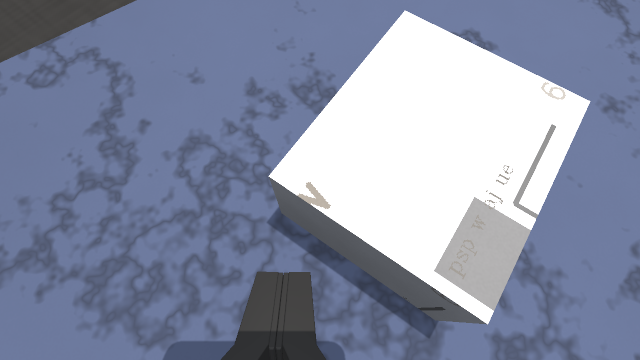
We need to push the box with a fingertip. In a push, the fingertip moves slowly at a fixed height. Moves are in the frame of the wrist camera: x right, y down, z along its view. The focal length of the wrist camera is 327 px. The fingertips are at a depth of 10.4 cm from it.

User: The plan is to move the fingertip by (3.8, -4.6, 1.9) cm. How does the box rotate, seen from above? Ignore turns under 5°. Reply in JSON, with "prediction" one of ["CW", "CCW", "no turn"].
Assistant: {"prediction": "CW"}
